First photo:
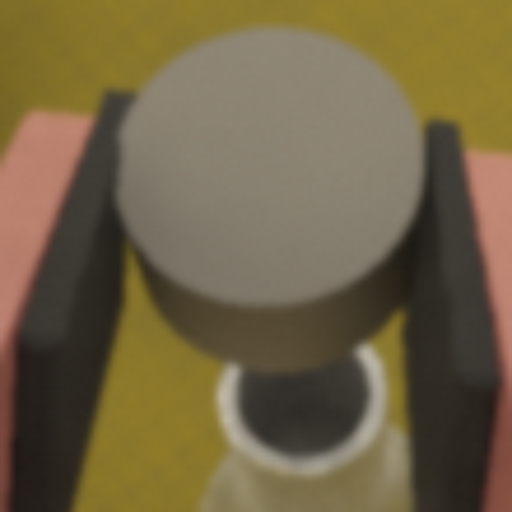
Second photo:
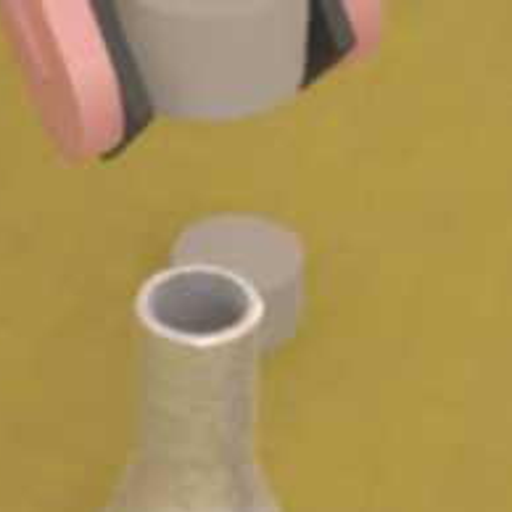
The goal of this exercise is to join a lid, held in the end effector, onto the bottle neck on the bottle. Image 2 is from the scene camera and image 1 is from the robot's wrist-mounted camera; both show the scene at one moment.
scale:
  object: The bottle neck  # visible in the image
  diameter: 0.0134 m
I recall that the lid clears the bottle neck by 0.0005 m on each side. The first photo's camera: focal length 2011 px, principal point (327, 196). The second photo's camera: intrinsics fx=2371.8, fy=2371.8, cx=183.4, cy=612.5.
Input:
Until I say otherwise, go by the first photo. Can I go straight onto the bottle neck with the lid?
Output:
Yes. It's lined up and straight, so guide it straight on.
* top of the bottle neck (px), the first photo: (302, 392)
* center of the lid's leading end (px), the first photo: (280, 239)
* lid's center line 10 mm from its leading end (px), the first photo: (270, 173)
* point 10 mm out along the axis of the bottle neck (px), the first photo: (295, 346)
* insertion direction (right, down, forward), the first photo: [0.04, 0.44, 0.90]
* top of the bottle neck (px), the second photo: (198, 302)
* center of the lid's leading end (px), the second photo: (205, 68)
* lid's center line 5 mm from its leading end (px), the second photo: (206, 23)
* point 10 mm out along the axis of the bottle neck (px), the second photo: (200, 225)
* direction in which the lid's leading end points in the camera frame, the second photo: [-0.02, 0.70, 0.71]
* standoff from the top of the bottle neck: 29.1 mm
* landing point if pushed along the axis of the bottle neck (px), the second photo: (198, 303)
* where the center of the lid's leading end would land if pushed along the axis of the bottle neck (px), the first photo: (304, 390)
